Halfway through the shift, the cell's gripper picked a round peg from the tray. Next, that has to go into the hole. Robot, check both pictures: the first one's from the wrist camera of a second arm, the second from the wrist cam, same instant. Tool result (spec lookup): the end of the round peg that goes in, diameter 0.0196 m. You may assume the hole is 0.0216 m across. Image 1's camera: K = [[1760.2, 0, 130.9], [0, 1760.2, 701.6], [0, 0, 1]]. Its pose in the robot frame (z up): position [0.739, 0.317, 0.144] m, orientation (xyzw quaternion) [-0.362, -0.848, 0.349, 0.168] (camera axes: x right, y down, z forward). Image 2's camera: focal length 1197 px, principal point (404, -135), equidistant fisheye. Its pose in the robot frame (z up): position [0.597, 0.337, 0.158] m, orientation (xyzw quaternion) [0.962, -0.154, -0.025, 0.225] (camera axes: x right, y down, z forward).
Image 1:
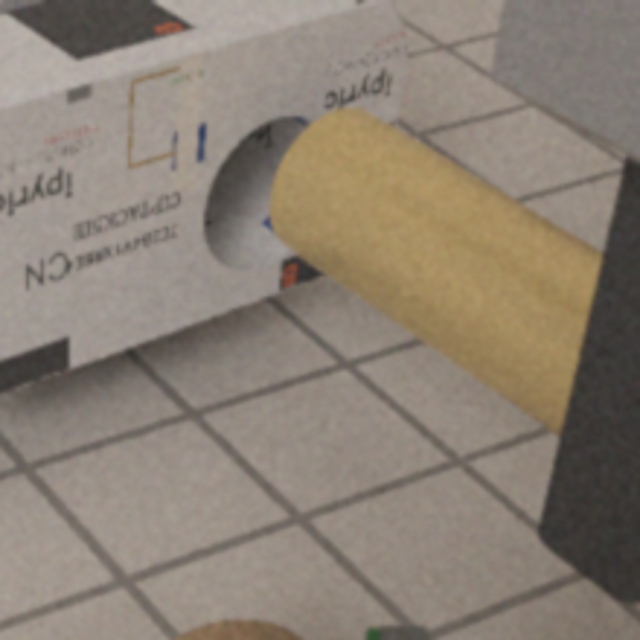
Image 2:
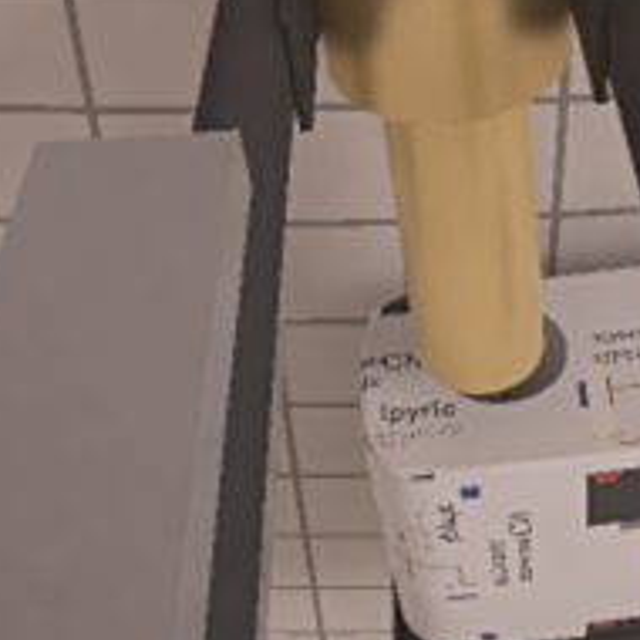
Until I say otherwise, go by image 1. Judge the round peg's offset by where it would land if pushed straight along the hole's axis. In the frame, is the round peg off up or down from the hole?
up
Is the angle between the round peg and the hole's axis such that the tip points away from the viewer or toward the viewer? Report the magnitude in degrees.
0.0°
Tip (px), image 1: (328, 181)
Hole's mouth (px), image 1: (268, 195)
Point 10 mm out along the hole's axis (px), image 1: (316, 227)
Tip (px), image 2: (480, 345)
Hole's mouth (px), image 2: (502, 352)
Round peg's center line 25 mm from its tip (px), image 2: (468, 233)
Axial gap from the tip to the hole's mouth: 8 mm
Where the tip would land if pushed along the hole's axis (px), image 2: (483, 376)
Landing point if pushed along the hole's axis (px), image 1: (291, 156)
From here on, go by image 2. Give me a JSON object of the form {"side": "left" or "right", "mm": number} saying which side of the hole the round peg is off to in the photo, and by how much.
{"side": "left", "mm": 3}
